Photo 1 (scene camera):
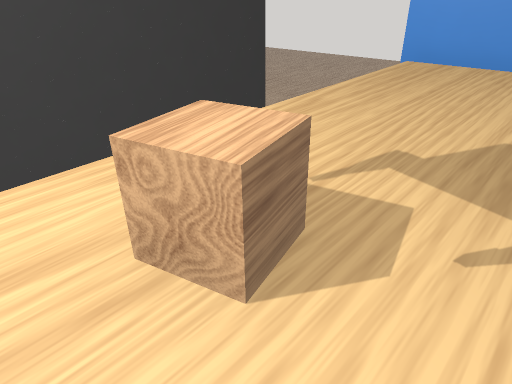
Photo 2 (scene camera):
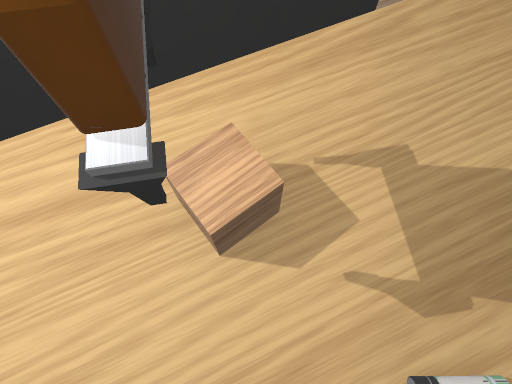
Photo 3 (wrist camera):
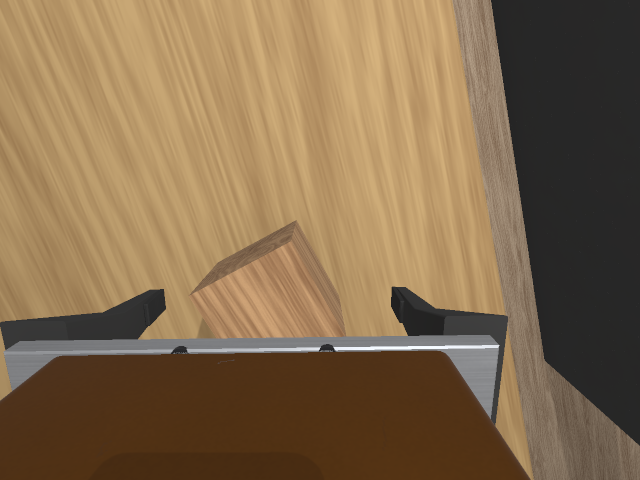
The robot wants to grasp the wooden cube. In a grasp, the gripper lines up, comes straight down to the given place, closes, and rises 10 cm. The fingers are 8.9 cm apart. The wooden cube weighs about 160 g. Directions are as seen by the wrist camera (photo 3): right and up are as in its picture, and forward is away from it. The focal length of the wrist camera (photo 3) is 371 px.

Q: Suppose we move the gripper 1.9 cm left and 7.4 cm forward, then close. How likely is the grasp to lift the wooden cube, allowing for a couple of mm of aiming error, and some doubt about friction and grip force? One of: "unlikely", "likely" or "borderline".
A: borderline

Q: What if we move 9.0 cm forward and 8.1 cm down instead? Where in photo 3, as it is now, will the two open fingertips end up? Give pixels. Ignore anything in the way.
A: (224, 403) and (364, 401)

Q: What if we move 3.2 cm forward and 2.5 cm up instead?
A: (193, 235) and (378, 234)
